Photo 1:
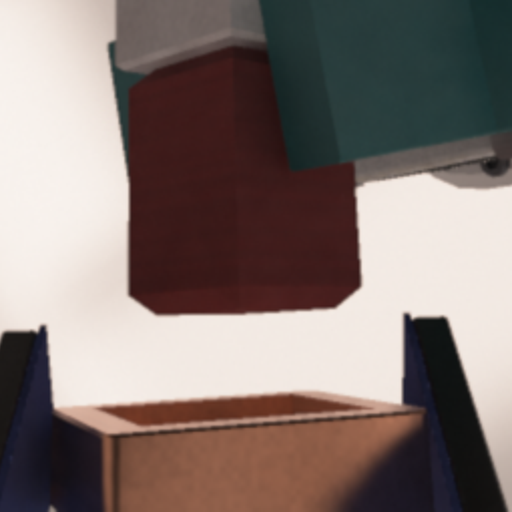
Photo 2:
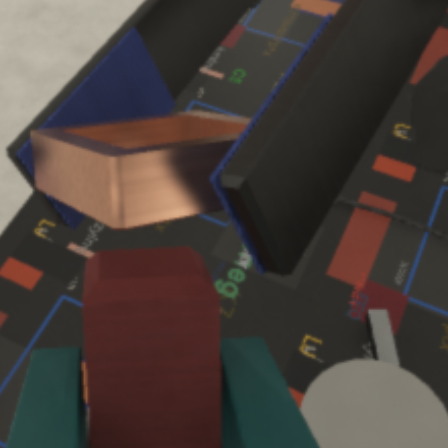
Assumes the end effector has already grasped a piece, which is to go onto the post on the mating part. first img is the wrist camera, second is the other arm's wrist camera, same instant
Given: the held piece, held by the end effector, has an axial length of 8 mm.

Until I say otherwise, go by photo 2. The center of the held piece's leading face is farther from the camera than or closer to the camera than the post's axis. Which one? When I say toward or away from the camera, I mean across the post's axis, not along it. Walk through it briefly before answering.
Photo 2: leading end at [164, 190], post at [146, 262]
Photo 1: leading end at [226, 408], post at [245, 312]
Let g be the gap along the axis, d the offset away from photo 2's camera, and s the offset to the right in photo 2
s ≈ 2.7 mm
In photo 2 it looks 9.6 mm out along the axis: 0.95 g + 0.3 d = 9.6
In photo 1 it looks -2.0 mm across the axis (right is positive): -0.69 d + 0.72 s = -2.0
Solving: g = 8.3 mm, d = 5.7 mm
Answer: Farther
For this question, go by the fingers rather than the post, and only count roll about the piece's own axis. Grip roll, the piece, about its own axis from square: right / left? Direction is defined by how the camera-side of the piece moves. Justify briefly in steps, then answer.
Across its leading end, its midline runs from [69, 207] to [248, 175]
Square in the fingers, that would run from [87, 213] to [227, 171]
So it's rolled about 18° left
Answer: Left
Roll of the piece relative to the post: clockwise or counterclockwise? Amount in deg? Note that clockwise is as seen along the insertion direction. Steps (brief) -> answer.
Across its leading end, its midline runs from [69, 207] to [248, 175]
Matched to the post, that would run from [61, 197] to [266, 183]
So it's rolled about 24° counterclockwise
Answer: Counterclockwise, 24 degrees
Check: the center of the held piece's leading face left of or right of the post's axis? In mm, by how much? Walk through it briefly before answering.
Leading end at [164, 190], post at [146, 262]
Gap along the axis ≈ 8.3 mm
Pushed straight on, it lands at [166, 248]
Its miss has a component of 20.1 px right
Scale that way ≈ 7.44 px/mm
Offset = 20.1 / 7.44 = 2.7 mm
Answer: Right, 2.7 mm
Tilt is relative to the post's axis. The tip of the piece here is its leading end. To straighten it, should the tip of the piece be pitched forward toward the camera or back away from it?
The tip should be pitched forward toward the camera.
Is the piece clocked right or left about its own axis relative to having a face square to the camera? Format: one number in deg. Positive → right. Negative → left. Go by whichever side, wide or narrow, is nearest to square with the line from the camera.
+29
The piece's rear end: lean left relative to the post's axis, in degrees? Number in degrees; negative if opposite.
+1
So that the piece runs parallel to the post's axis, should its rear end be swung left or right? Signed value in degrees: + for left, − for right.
-1
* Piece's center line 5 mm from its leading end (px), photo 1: [228, 468]
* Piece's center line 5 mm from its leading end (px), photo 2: [162, 154]
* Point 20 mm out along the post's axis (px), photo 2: [141, 107]
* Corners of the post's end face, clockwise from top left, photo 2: [99, 250], [188, 246], [200, 274], [98, 280]
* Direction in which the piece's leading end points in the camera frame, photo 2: [0.06, 0.97, 0.25]
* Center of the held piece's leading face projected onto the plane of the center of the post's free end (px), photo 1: [224, 311]
